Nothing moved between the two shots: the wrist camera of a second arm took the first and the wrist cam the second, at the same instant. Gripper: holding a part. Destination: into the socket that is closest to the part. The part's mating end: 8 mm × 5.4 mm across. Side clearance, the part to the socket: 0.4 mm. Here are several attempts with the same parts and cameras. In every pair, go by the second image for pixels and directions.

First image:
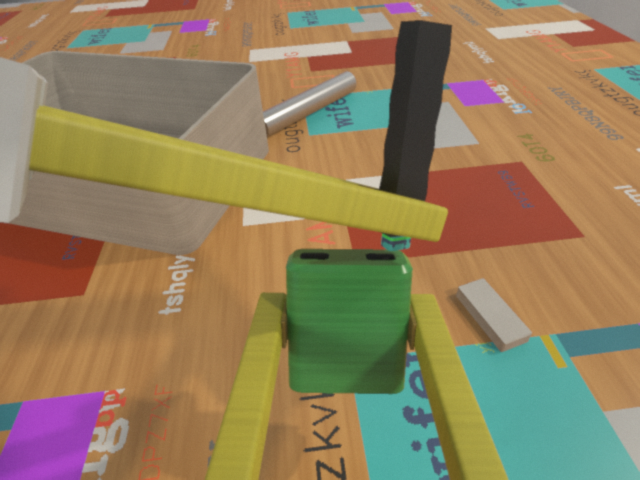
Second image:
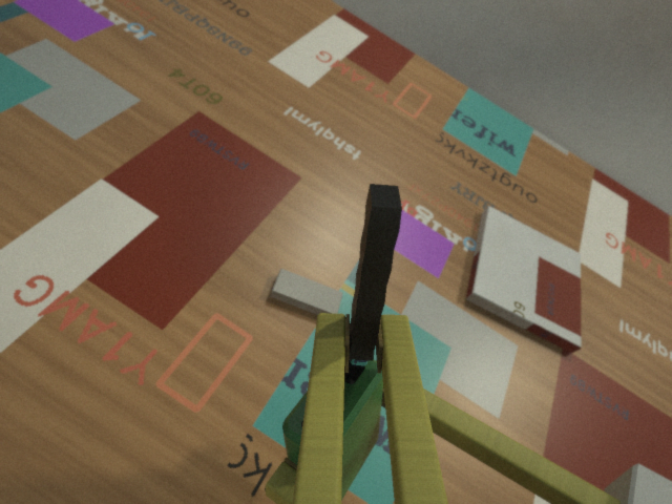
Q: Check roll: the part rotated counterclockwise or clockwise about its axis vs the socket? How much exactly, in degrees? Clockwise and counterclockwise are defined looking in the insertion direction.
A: 32° counterclockwise
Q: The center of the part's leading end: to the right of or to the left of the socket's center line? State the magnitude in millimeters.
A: 2.1 mm right
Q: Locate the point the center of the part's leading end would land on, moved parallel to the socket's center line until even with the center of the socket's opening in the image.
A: [358, 362]

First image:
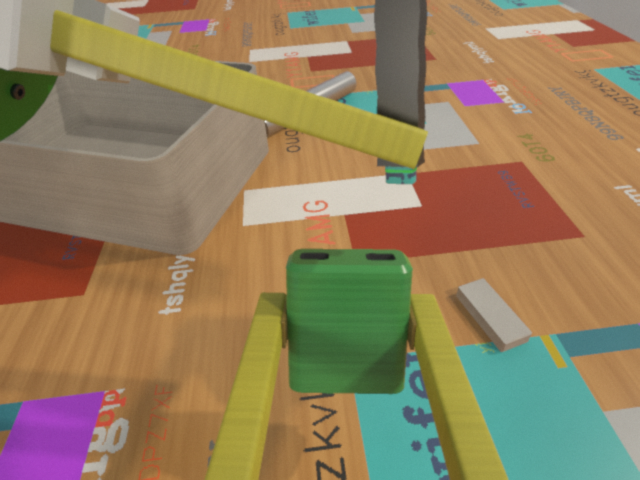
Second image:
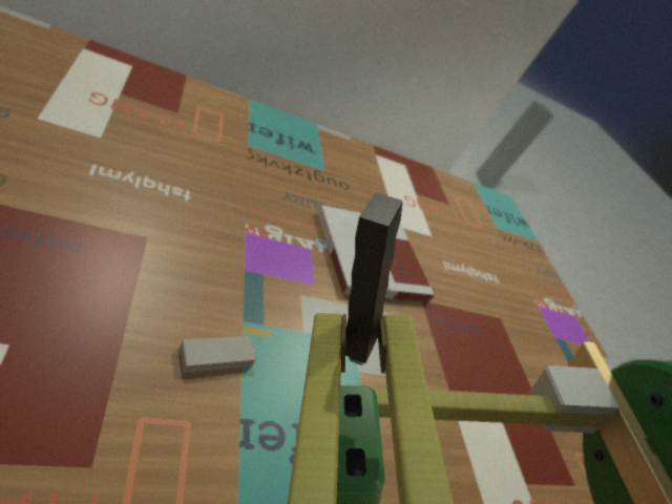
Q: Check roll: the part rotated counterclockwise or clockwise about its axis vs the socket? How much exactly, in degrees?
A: 25° clockwise
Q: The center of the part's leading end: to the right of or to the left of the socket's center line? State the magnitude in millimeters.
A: 0.9 mm right
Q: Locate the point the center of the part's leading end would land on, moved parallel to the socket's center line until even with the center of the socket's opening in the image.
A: [356, 393]

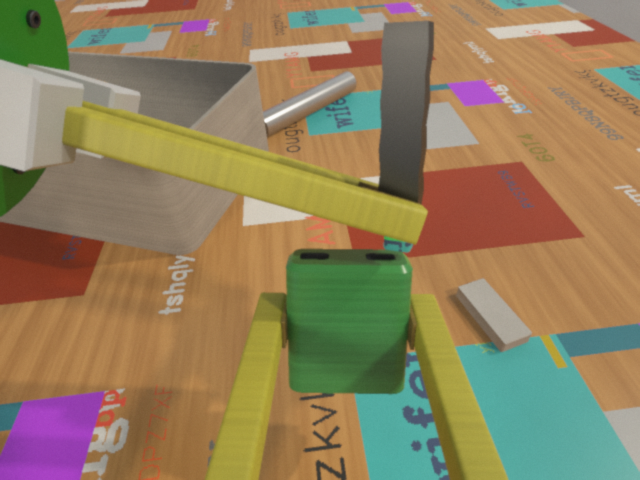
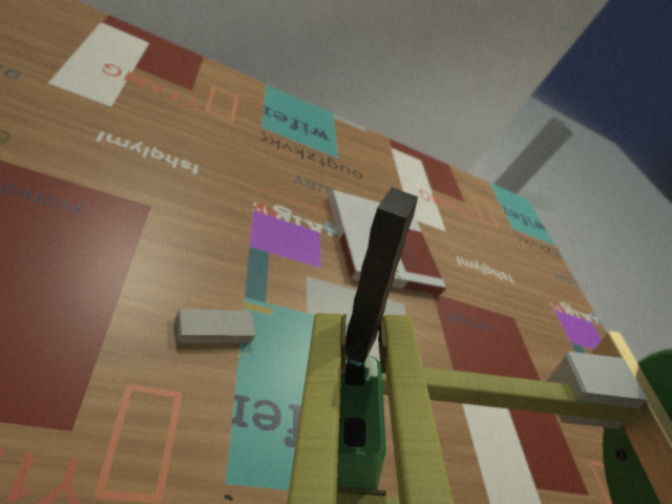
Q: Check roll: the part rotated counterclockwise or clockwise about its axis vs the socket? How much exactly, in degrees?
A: 22° clockwise
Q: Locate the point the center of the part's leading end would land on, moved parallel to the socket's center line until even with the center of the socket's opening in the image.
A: [356, 361]

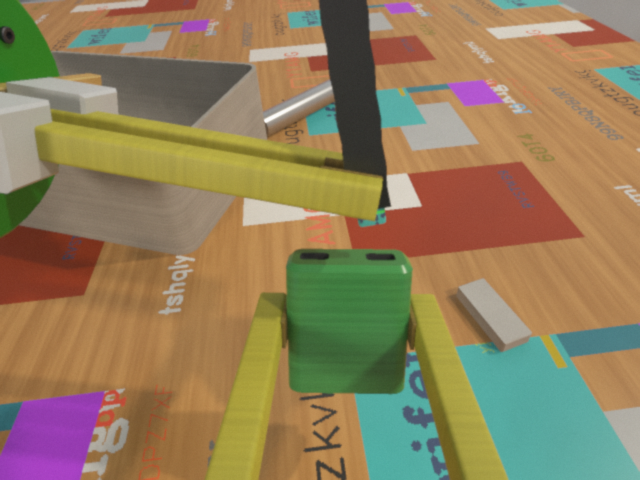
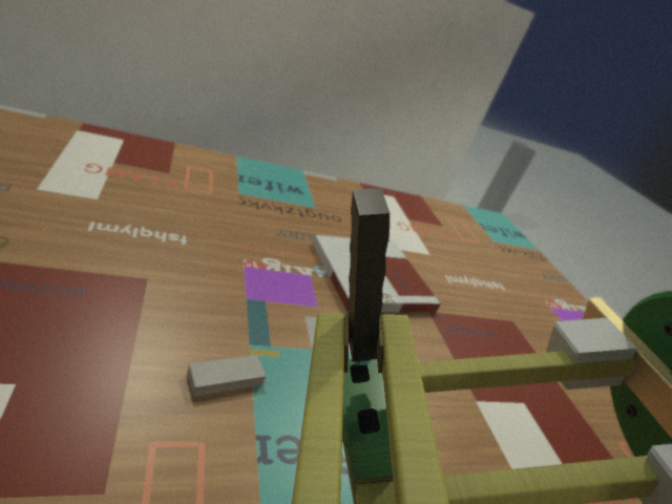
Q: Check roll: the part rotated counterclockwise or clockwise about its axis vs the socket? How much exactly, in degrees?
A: 1° counterclockwise
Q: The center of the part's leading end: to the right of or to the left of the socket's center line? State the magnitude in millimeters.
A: 1.1 mm right
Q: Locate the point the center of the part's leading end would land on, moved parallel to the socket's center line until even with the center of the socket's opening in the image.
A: [363, 379]

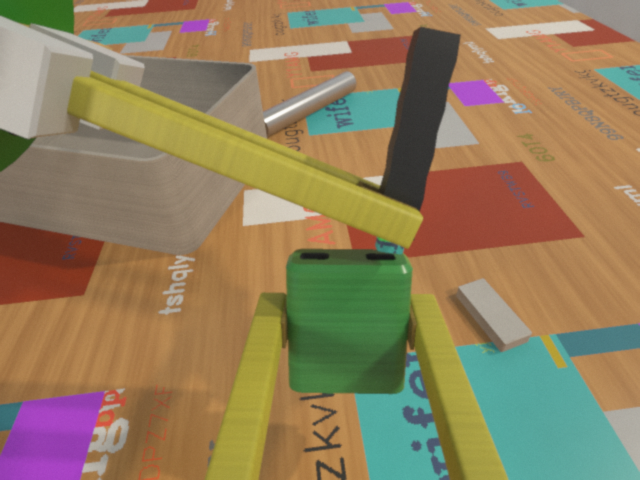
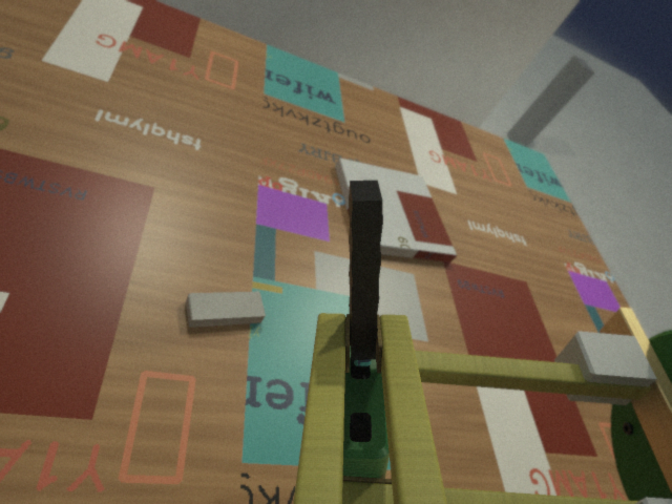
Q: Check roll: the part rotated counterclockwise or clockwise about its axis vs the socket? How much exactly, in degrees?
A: 4° counterclockwise
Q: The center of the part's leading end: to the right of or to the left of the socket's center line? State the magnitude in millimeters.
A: 0.3 mm right
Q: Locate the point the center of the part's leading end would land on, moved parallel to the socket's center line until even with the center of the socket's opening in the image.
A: [361, 360]

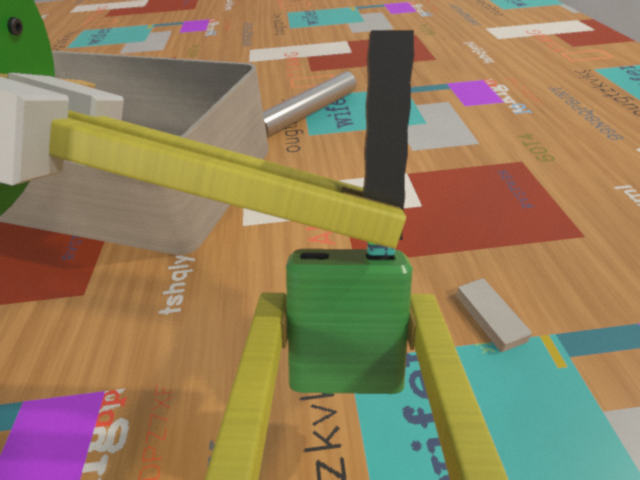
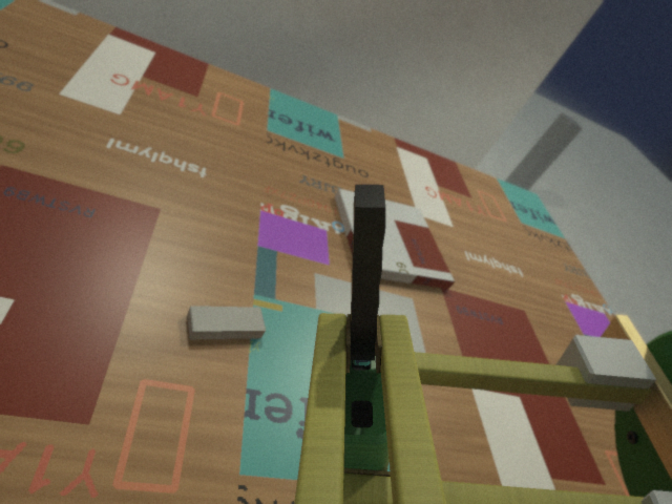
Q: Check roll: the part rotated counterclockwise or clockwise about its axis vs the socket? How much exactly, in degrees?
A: 0°
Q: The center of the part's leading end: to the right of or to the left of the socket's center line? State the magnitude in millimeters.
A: 0.0 mm
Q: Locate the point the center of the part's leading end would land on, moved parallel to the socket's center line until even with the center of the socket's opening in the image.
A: [361, 359]
